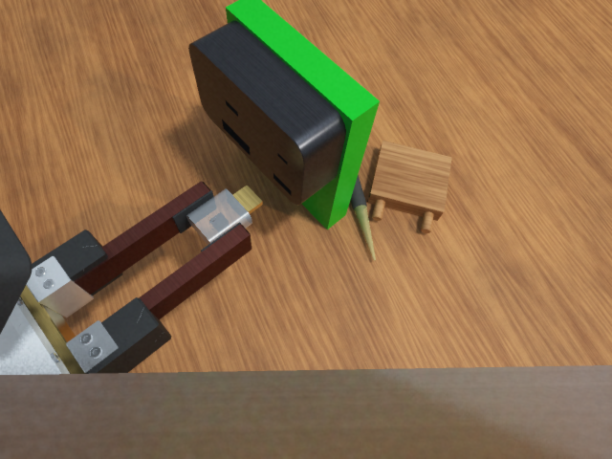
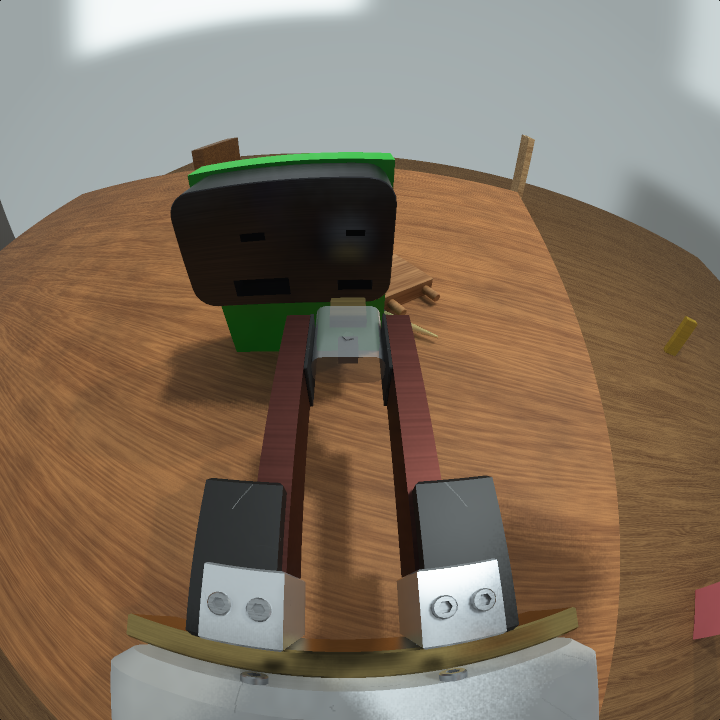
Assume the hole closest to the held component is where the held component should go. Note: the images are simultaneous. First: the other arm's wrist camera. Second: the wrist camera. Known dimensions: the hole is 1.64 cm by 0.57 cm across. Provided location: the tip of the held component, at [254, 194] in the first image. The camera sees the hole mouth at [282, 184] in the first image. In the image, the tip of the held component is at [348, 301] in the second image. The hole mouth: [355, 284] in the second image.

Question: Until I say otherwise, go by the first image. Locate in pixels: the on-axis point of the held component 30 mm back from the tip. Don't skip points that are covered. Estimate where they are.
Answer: [213, 224]
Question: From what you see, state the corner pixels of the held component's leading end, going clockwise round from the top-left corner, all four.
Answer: [247, 185], [262, 201], [262, 203], [247, 188]
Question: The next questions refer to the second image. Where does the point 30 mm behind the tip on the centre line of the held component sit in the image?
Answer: [348, 351]
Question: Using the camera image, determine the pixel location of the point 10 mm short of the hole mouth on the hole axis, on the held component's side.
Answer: [355, 296]
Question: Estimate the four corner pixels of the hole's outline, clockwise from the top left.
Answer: [337, 279], [372, 279], [372, 289], [337, 289]
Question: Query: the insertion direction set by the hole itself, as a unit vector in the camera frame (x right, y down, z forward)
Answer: [-0.03, -0.73, 0.68]
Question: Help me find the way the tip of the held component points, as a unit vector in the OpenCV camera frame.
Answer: [-0.03, -0.73, 0.68]
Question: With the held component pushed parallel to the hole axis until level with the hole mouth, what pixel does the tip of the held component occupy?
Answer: [348, 278]
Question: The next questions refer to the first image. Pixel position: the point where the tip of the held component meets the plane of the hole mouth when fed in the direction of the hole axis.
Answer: [278, 177]
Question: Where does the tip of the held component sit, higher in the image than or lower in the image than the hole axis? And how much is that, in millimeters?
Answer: higher, 4.5 mm
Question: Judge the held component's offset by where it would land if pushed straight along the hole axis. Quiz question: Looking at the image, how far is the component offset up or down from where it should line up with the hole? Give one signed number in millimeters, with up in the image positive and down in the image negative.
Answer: +4.5 mm
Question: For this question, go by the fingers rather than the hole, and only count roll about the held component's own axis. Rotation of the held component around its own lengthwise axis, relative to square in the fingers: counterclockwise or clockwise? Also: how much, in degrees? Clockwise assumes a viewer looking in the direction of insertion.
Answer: 0°
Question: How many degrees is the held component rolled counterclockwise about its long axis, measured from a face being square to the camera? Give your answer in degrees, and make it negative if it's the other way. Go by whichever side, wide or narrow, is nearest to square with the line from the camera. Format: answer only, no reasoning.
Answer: 25
